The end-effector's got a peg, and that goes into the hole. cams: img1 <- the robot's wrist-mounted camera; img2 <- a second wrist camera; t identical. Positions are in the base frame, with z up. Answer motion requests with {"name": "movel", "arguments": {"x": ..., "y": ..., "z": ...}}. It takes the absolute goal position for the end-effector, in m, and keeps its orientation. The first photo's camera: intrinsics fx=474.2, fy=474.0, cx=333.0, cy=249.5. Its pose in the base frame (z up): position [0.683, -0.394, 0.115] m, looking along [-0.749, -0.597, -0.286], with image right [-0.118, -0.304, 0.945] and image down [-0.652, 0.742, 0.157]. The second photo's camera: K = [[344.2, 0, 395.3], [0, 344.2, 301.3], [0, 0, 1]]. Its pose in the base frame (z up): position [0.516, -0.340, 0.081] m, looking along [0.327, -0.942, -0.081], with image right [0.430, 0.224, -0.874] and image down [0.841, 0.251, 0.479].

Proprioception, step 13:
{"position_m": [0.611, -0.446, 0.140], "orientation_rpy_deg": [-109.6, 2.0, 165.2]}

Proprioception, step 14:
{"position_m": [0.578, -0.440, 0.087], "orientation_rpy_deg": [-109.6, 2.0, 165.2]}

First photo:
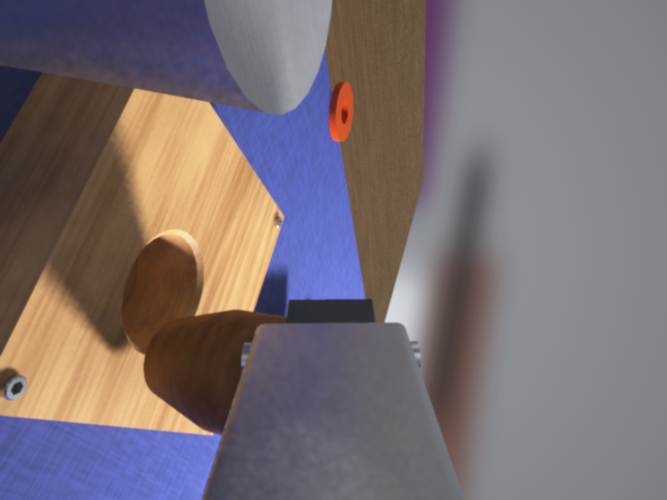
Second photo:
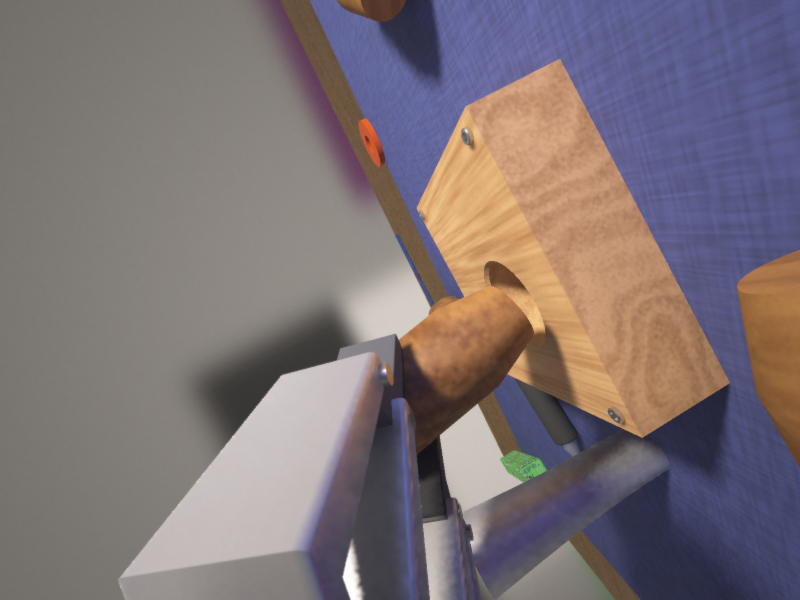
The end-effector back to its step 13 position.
{"name": "movel", "arguments": {"x": 0.611, "y": -0.446, "z": 0.140}}

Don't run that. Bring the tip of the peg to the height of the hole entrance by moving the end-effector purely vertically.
{"name": "movel", "arguments": {"x": 0.578, "y": -0.440, "z": 0.079}}

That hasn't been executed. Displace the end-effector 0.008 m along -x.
{"name": "movel", "arguments": {"x": 0.570, "y": -0.440, "z": 0.087}}
